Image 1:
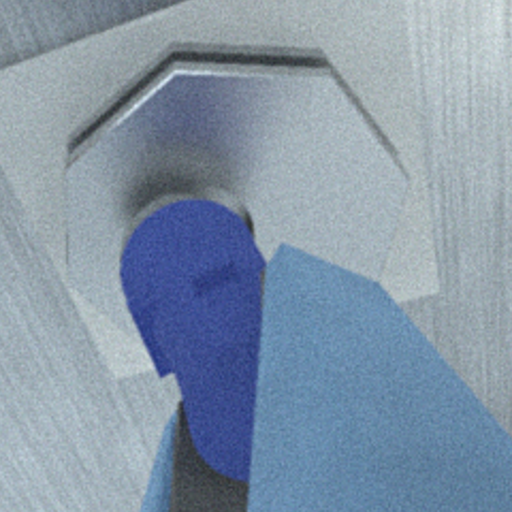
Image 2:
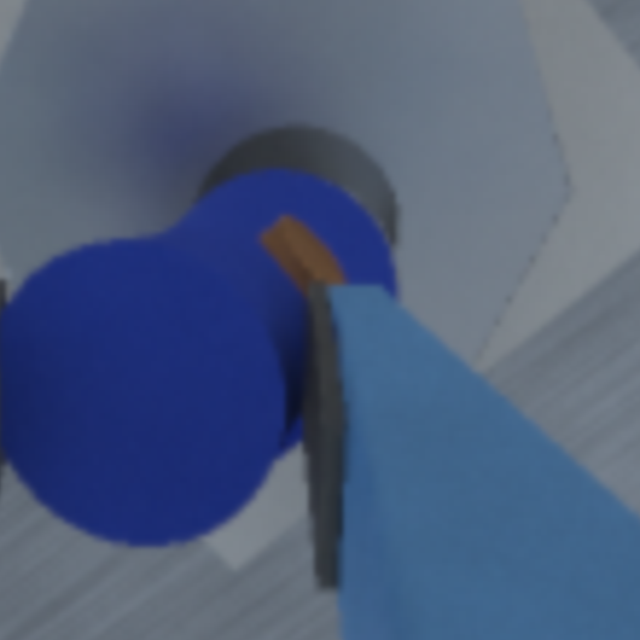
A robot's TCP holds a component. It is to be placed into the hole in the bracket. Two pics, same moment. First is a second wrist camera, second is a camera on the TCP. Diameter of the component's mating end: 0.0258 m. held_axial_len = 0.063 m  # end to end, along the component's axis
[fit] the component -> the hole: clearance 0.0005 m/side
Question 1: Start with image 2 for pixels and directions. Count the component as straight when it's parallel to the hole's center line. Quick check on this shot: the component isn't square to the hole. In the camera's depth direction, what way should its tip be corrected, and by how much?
Toward the camera, 9°
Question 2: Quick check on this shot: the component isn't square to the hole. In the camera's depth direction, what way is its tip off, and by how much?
Away from the camera, 9°
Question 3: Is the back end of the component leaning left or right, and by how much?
Left, 15°
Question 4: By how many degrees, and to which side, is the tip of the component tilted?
15° to the right
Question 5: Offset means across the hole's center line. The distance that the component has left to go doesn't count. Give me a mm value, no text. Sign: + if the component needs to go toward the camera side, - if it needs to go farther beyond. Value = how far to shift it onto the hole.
4
